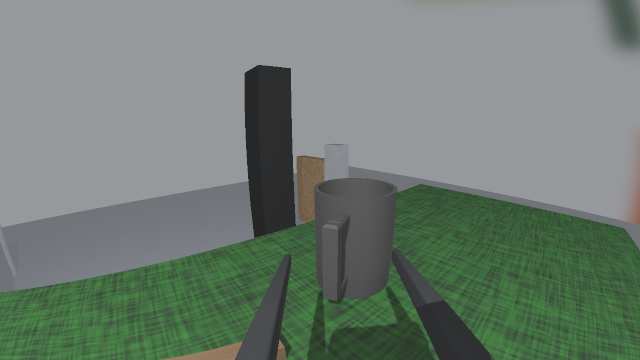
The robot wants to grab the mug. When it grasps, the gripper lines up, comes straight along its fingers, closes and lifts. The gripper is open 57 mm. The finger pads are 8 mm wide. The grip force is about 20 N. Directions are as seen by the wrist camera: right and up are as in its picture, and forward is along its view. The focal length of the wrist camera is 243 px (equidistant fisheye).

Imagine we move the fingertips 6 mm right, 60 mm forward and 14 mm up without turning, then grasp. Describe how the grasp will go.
It's held firmly, and lifts cleanly.

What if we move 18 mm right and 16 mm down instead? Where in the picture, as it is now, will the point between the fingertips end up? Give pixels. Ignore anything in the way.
[373, 281]

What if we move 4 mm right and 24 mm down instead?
[348, 294]

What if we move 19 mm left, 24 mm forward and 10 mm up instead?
[309, 232]

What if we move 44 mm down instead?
[340, 323]

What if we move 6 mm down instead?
[342, 267]

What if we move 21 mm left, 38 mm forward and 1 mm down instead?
[308, 241]

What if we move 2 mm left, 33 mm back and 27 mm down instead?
[341, 331]

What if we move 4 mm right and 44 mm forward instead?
[341, 238]
